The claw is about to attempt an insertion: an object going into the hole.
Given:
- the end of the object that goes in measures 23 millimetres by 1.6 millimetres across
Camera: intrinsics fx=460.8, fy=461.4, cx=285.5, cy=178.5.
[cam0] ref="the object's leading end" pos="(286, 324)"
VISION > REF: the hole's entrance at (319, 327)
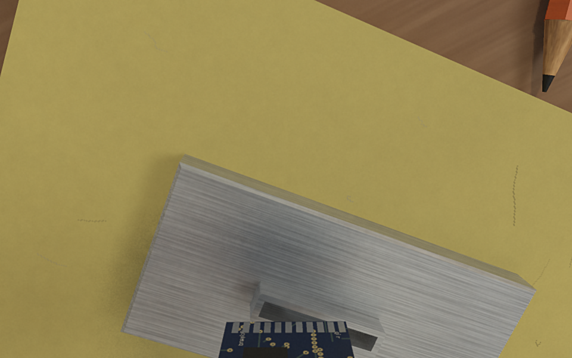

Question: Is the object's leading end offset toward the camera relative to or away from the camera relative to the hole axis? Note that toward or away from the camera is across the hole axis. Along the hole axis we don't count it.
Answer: toward
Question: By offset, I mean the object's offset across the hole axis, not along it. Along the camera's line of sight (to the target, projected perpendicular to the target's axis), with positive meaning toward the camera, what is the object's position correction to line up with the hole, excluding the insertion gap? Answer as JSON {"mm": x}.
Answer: {"mm": -3.9}
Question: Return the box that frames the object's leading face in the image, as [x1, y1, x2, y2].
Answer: [226, 320, 345, 328]
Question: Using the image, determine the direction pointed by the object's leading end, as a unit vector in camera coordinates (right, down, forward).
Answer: [0.00, -0.24, 0.97]
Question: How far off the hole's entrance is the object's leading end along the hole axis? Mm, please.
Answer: 3.0 mm
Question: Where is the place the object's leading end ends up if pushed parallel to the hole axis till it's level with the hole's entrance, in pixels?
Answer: (285, 316)
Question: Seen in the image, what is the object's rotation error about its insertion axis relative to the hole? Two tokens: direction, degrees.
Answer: anticlockwise 22
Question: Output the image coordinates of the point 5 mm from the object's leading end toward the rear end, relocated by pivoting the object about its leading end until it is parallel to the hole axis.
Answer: (288, 340)
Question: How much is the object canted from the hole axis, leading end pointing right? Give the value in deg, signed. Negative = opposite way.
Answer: 4
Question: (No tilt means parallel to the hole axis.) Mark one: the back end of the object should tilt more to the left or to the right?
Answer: right
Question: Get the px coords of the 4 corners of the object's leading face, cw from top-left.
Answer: (226, 321), (345, 320), (345, 328), (226, 328)
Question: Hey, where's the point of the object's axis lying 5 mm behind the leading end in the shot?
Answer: (286, 339)
